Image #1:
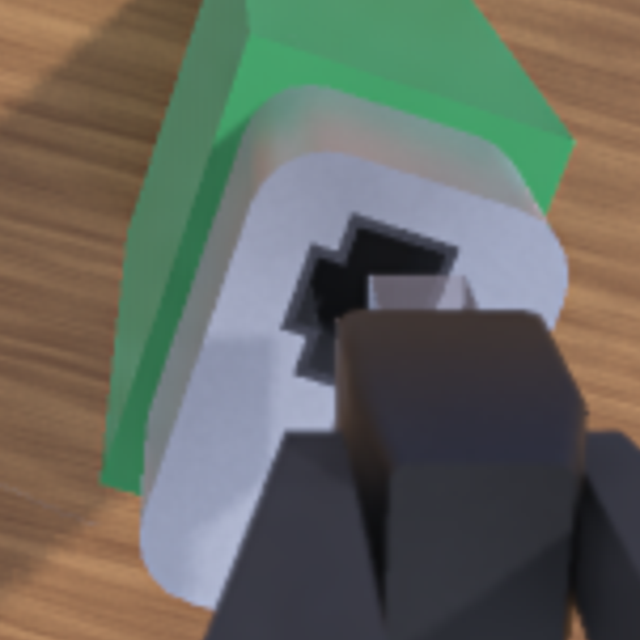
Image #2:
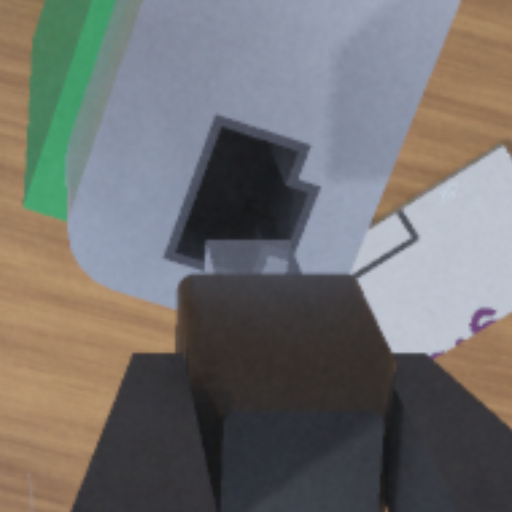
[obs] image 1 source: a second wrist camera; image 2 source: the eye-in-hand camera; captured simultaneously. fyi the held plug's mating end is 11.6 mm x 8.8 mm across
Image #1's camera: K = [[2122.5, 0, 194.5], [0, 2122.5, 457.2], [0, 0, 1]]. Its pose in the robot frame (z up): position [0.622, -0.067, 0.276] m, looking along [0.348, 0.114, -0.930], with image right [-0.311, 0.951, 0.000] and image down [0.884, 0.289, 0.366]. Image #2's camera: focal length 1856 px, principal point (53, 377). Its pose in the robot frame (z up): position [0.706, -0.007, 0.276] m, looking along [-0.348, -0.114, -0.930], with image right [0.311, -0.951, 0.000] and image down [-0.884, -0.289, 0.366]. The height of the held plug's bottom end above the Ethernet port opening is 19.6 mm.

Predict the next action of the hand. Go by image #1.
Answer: Twist the held plug 18 degrees clockwise, as seen from its rear end. Move the held plug 1.9 mm left and 2.7 mm to the far side. Then slide it straight in.
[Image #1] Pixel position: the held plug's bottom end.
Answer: (413, 353)
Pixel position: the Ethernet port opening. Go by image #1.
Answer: (375, 311)
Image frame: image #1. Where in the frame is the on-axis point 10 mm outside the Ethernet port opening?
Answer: (386, 351)
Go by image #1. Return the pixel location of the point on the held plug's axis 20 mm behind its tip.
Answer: (444, 457)
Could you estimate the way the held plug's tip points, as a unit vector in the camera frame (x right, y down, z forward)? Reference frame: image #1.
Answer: [0.00, -0.37, 0.93]
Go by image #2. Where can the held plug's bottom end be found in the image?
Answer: (244, 307)
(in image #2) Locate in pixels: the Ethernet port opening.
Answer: (236, 202)
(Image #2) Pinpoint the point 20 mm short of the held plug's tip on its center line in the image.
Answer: (271, 401)
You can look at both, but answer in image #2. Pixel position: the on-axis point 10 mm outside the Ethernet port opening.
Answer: (247, 235)
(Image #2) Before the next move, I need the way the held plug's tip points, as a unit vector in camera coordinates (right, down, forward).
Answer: [0.00, -0.37, 0.93]
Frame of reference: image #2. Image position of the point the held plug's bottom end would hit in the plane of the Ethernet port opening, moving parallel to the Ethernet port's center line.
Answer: (223, 235)
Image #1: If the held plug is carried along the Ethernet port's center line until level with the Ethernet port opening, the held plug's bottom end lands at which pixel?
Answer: (389, 273)
